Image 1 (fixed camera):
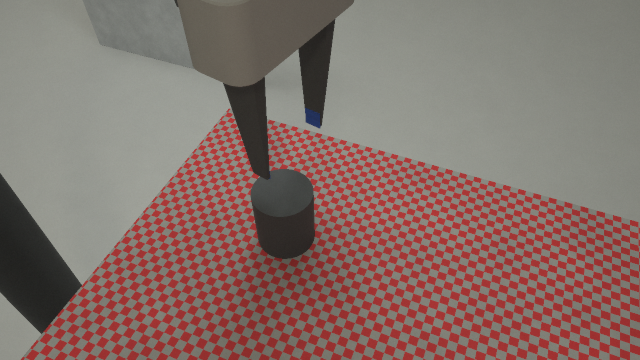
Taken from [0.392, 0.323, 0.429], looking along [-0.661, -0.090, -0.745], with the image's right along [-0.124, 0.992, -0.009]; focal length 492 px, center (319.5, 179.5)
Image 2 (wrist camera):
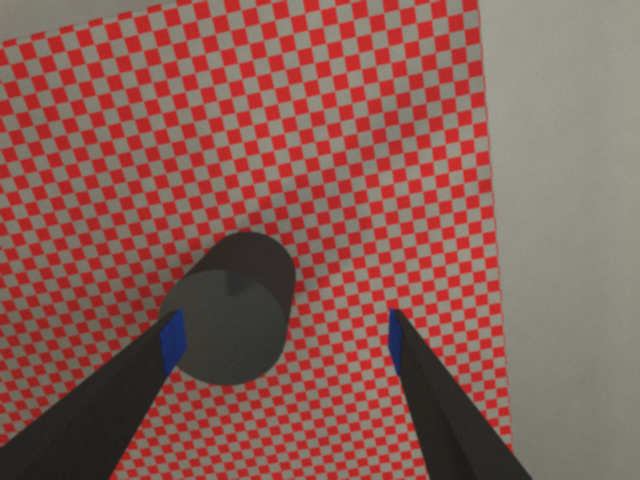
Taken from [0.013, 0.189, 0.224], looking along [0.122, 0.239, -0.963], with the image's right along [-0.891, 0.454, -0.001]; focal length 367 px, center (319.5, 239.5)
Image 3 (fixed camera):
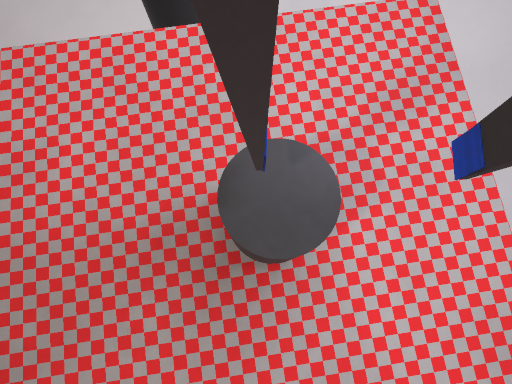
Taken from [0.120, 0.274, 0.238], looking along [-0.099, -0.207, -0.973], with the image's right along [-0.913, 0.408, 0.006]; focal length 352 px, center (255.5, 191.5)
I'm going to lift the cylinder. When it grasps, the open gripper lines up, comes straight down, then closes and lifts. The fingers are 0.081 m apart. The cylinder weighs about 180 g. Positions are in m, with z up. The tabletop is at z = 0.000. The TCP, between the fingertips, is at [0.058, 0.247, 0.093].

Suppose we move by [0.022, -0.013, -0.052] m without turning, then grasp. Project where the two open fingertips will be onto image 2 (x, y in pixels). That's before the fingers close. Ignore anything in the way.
[170, 278] and [322, 277]

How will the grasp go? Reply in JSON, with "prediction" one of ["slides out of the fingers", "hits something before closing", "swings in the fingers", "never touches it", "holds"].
{"prediction": "holds"}

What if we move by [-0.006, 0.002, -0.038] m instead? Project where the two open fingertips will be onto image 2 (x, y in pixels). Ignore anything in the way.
[223, 288] and [386, 287]

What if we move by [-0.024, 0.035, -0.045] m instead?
[289, 319] and [442, 318]
